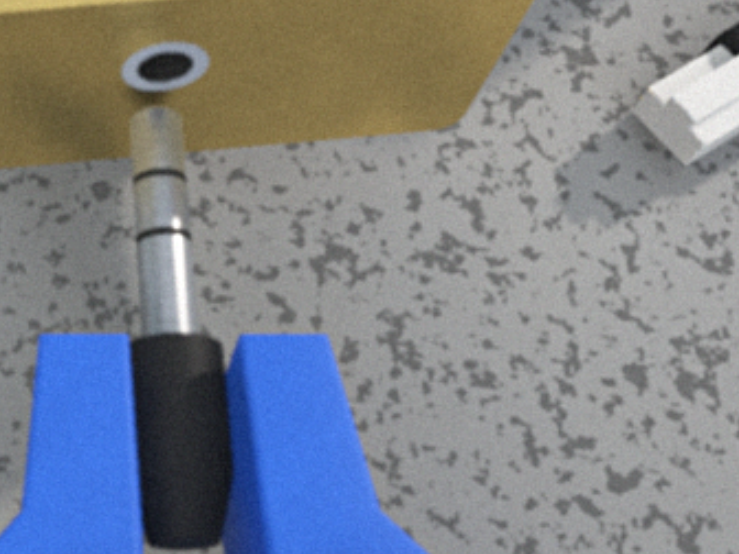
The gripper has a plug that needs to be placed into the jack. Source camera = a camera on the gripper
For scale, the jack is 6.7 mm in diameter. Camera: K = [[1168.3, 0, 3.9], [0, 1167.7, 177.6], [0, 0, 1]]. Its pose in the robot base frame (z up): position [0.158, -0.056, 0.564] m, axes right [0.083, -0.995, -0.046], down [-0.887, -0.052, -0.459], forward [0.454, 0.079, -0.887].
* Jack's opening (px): (165, 67)
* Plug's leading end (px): (155, 114)
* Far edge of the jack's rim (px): (167, 81)
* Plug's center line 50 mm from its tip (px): (183, 536)
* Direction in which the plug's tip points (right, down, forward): [0.00, -0.89, 0.45]
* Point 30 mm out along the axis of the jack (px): (204, 308)
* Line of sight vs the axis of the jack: 58°
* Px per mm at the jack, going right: 8.7
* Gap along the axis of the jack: 1.4 mm
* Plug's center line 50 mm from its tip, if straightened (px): (220, 533)
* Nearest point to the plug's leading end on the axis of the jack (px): (166, 77)
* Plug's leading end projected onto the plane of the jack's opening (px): (153, 104)
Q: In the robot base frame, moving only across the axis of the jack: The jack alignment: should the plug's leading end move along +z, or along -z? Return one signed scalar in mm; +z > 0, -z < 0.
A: 8.4
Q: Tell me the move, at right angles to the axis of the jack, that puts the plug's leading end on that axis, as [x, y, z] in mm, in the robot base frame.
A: [0.1, -0.8, 8.4]
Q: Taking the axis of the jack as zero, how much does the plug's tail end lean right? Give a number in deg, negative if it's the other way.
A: -4
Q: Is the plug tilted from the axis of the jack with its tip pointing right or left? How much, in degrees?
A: Right, 4°
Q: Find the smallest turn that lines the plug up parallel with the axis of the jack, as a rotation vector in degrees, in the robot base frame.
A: [0, 0, 4]
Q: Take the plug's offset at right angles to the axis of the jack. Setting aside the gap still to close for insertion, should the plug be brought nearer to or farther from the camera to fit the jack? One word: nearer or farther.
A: nearer
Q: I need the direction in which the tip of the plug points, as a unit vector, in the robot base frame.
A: [1.00, 0.08, 0.01]
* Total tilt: 4°
